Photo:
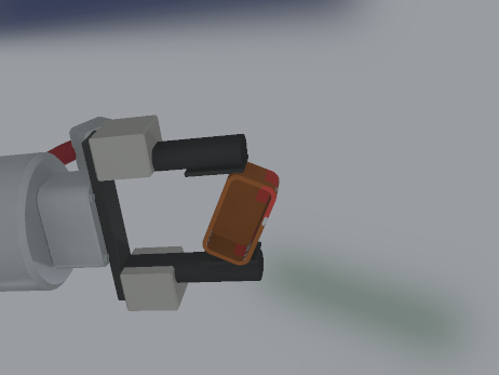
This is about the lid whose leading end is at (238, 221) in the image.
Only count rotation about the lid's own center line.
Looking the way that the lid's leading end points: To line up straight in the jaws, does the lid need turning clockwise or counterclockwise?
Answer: clockwise
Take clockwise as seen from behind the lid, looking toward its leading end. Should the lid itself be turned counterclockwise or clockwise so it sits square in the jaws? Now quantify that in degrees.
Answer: clockwise, 27.9°
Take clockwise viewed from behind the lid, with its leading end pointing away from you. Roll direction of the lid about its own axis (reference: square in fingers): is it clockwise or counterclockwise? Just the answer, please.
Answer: counterclockwise
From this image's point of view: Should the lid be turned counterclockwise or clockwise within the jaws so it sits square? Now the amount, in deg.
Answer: counterclockwise, 27.9°
